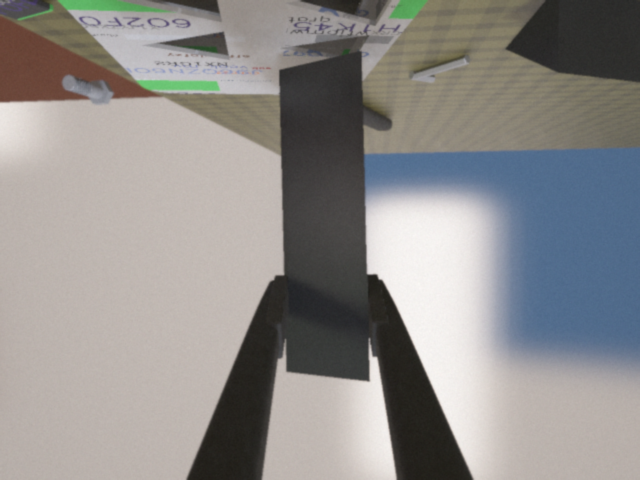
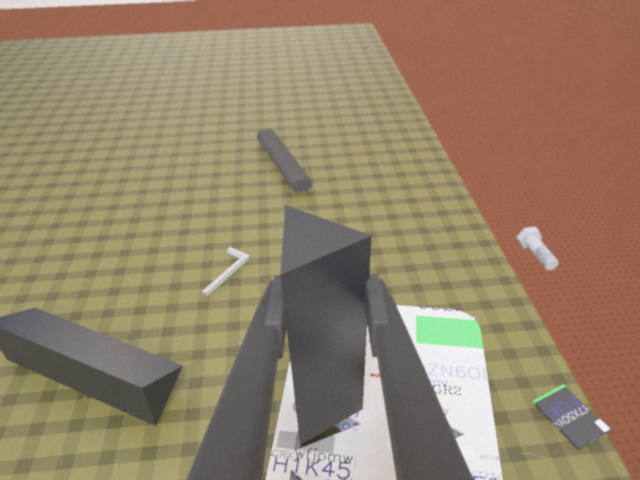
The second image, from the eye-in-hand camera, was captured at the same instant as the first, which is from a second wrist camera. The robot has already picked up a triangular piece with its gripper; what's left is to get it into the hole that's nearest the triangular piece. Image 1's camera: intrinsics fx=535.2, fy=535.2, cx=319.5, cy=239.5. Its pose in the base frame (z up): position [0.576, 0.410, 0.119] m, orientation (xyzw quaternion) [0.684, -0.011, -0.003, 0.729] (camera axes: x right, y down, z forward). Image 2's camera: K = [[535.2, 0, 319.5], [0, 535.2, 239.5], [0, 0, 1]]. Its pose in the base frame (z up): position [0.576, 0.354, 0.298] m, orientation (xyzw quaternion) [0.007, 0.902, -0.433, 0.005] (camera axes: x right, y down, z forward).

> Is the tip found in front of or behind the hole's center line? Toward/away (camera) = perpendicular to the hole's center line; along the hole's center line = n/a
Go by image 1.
behind
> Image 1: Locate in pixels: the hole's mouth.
x=333, y=49
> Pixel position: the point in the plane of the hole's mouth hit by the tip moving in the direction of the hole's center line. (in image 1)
x=331, y=50
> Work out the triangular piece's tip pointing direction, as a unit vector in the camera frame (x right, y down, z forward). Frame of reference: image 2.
[0.03, 0.73, 0.68]
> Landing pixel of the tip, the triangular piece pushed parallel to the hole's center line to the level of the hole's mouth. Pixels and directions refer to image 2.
x=321, y=417
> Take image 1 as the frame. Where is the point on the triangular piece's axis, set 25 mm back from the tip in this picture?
x=333, y=132
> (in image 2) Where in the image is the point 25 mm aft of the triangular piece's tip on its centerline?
x=320, y=382
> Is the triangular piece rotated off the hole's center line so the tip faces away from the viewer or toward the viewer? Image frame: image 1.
away
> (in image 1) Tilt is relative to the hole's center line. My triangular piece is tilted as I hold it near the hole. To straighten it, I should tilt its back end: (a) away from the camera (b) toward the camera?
a
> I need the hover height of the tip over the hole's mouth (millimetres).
7 mm
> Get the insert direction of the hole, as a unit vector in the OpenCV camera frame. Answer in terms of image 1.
[-0.01, -1.00, -0.06]
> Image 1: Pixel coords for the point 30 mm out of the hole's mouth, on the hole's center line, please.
x=334, y=128
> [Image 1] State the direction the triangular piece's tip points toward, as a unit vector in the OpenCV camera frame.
[-0.02, -1.00, 0.01]
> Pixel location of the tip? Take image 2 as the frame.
x=321, y=409
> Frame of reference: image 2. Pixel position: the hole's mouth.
x=320, y=419
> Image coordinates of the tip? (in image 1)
x=332, y=68
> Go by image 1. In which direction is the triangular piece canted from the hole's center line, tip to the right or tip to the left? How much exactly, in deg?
left, 1°
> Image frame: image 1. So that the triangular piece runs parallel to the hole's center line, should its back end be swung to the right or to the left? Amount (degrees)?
left, 1°
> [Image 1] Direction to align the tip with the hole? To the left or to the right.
right
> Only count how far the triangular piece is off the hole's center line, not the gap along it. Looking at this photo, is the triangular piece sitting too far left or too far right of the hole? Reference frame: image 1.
It's sitting too far left.
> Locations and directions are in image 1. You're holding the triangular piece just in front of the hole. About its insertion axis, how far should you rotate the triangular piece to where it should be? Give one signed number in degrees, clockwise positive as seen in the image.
+7°
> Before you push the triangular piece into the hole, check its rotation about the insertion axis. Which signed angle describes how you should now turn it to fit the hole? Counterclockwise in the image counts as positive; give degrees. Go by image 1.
-7°
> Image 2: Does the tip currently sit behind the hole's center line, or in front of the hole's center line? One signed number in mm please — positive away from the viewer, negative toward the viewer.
+1
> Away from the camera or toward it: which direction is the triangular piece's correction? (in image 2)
Toward the camera.
